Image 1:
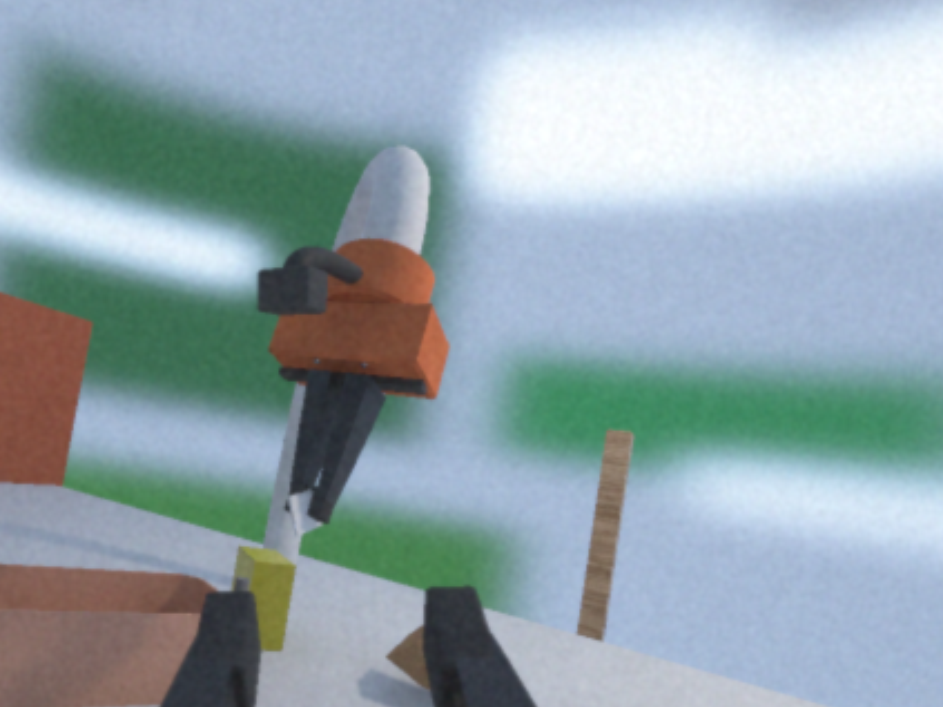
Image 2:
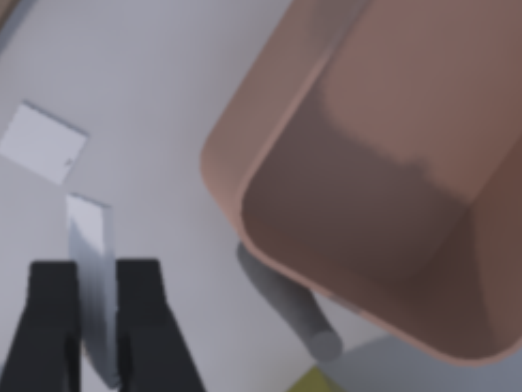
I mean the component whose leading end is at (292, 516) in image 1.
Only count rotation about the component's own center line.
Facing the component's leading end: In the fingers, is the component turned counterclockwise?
yes
